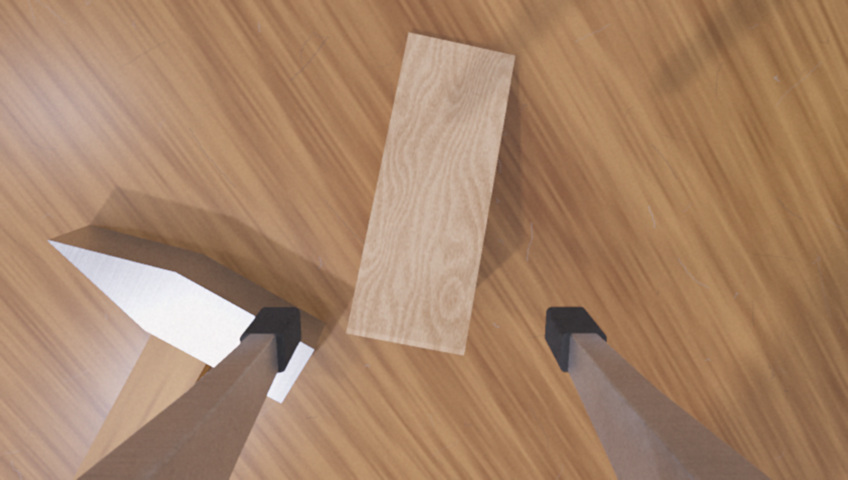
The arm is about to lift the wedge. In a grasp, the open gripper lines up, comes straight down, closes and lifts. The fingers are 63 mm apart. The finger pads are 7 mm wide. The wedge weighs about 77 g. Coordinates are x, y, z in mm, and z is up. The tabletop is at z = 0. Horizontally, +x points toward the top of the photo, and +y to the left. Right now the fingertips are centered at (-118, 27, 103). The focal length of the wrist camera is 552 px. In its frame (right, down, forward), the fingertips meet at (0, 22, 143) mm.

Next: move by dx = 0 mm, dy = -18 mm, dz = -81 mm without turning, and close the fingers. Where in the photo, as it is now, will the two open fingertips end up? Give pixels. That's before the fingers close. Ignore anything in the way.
(390, 246) and (547, 246)

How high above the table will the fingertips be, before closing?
22 mm

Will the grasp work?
No.

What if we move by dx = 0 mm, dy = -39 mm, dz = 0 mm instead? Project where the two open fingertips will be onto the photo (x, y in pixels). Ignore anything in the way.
(451, 324) and (694, 324)

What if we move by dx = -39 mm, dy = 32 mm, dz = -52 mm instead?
(250, 369) and (422, 369)

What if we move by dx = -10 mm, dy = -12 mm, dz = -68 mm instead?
(373, 281) and (538, 281)

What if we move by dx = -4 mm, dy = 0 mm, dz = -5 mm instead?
(306, 332) and (539, 331)
